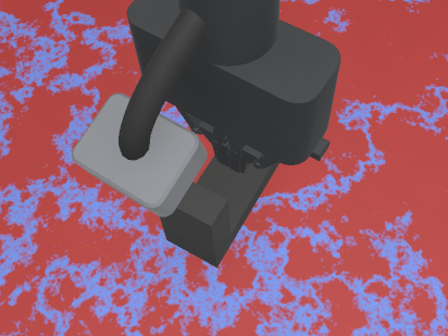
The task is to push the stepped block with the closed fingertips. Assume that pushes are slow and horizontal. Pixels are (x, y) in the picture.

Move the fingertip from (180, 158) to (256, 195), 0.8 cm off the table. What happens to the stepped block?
It slides, and turns clockwise by about 60° (seen from above).
